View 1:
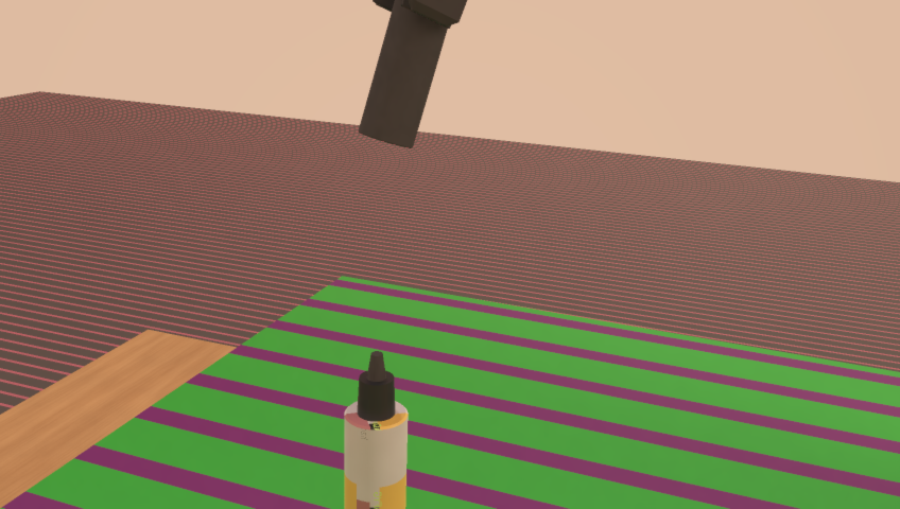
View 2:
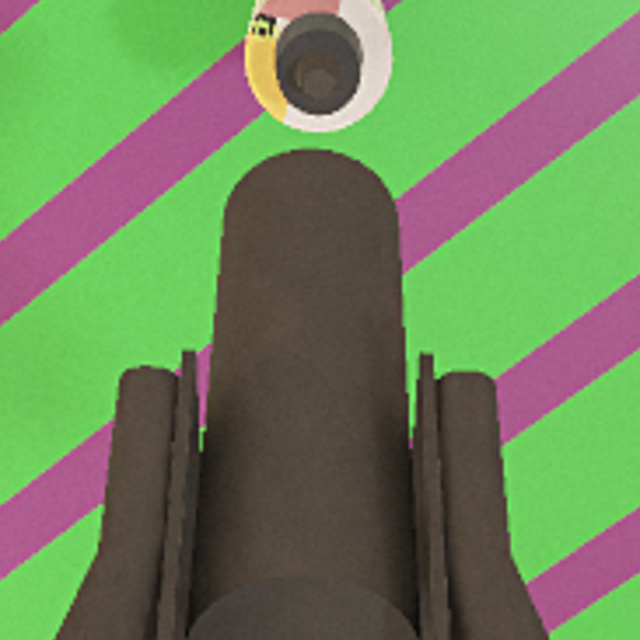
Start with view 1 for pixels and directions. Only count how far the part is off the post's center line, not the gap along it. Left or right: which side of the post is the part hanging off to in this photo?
right
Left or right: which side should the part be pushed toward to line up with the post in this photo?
left
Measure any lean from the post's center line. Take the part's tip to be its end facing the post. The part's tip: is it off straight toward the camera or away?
Toward, by 7.5°.
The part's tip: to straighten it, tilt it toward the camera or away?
Away, by 7.5°.
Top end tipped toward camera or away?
away
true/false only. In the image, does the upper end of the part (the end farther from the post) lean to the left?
false
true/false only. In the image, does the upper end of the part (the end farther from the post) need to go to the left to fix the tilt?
true
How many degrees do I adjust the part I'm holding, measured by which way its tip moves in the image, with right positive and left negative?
15.2°
